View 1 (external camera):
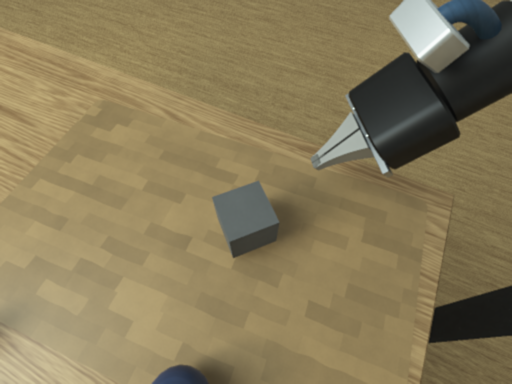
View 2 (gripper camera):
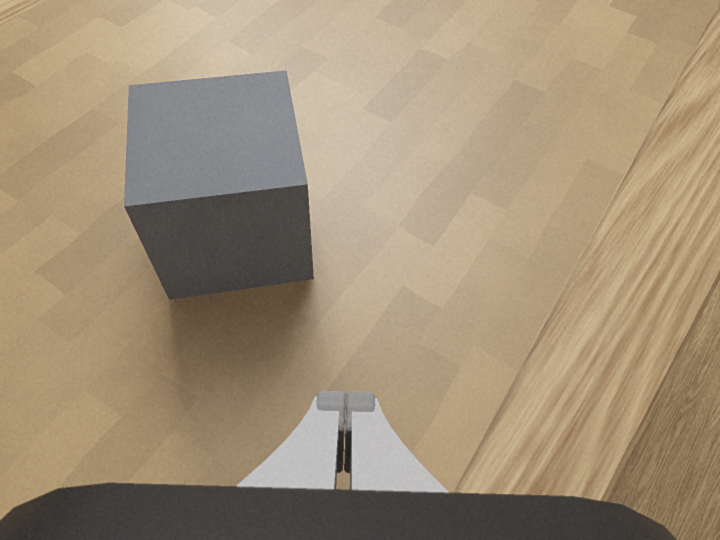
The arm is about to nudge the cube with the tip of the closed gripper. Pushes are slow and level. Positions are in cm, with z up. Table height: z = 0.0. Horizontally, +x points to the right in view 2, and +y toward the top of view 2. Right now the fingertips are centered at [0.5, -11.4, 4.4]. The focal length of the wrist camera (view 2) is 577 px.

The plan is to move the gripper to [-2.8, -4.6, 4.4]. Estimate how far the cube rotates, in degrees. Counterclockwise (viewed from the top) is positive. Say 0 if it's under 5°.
0
